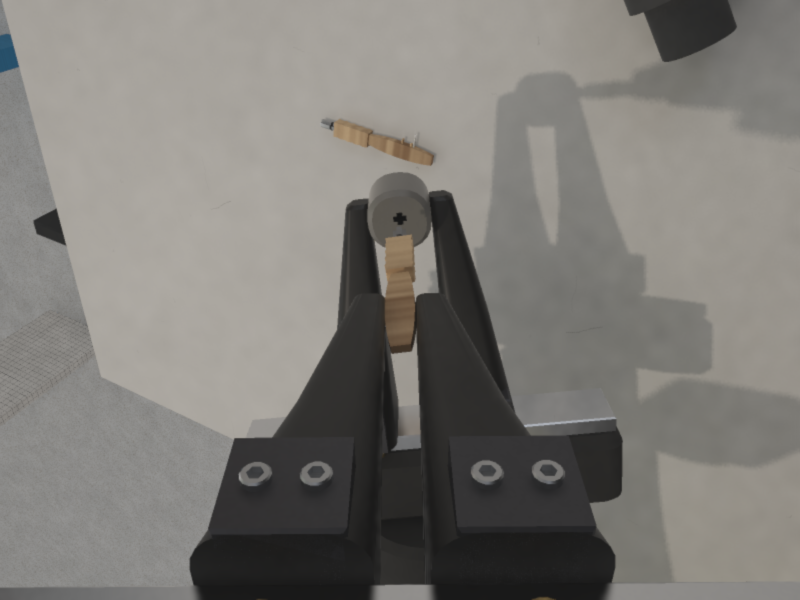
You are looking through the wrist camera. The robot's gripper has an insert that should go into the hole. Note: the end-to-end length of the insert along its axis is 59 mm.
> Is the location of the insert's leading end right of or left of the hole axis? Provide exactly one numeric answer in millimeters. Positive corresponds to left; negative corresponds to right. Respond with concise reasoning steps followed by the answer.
Tip at (399, 232), hole at (399, 218)
Gap along the axis ≈ 10.4 mm
Pushed straight in, it lands at (399, 217)
Its miss has a component of 0.3 px left
Scale that way ≈ 3.3 px/mm
Offset = 0.3 / 3.3 = 0.1 mm
=> 0.1
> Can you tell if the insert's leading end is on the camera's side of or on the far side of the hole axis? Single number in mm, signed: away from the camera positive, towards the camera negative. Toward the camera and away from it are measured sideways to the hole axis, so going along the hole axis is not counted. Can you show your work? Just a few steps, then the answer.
Tip at (399, 232), hole at (399, 218)
Gap along the axis ≈ 10.4 mm
Pushed straight in, it lands at (399, 217)
Its miss has a component of 1.6 px towards the camera
Scale that way ≈ 3.02 px/mm
Offset = 1.6 / 3.02 = 0.5 mm
=> -0.5
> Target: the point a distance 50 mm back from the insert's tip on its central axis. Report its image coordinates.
(400, 327)
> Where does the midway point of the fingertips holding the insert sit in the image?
(400, 307)
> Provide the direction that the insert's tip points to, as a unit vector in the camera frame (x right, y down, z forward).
[0.00, -0.52, 0.86]
